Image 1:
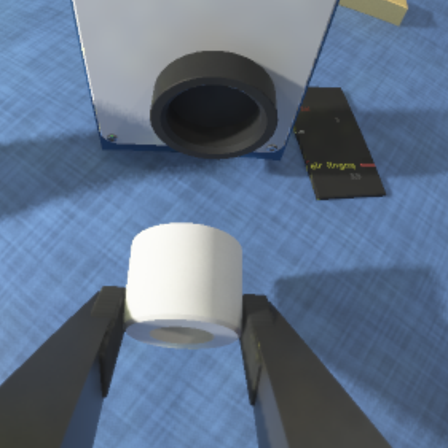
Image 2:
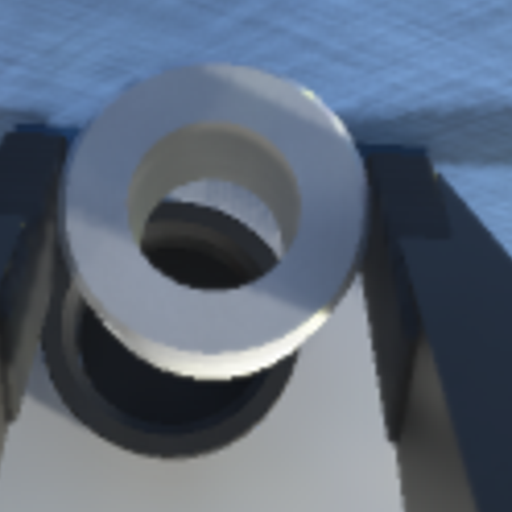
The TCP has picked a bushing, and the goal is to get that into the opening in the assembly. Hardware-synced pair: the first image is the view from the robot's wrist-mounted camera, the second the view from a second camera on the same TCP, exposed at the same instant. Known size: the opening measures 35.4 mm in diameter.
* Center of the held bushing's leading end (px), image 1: (186, 251)
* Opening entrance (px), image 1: (213, 122)
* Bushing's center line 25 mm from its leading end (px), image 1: (182, 327)
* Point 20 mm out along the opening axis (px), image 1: (211, 165)
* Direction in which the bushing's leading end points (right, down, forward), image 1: [0.04, -0.93, 0.38]
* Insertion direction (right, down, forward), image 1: [0.04, -0.94, 0.32]
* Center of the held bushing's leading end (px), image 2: (211, 248)
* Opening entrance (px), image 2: (170, 326)
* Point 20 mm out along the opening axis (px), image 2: (166, 306)
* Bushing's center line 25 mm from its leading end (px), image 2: (213, 209)
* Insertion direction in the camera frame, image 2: [-0.07, 0.33, 0.94]
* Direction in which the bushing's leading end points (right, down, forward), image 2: [-0.07, 0.28, 0.96]
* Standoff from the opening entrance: 51.7 mm
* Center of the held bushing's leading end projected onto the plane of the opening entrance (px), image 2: (207, 314)
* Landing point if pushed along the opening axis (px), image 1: (195, 125)
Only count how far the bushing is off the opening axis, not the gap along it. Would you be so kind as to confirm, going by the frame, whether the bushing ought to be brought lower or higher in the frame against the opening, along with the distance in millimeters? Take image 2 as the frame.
Lower, 2.4 mm
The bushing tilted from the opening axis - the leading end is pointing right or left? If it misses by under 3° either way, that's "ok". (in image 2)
ok
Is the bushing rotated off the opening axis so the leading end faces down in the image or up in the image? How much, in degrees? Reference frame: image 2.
Up, 3°
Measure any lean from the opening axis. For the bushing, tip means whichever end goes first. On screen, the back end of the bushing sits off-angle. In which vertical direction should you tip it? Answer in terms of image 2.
Up
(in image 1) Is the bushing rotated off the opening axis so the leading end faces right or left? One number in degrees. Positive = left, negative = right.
0
